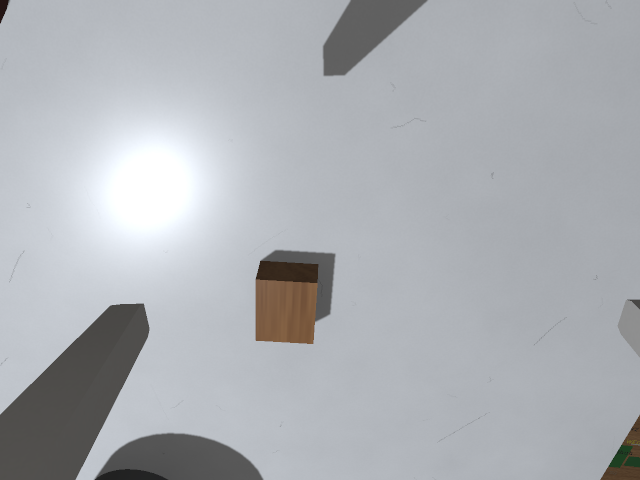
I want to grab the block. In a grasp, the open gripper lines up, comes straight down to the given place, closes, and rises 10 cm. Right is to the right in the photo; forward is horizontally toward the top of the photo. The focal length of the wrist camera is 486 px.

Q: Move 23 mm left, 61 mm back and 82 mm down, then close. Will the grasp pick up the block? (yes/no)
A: yes
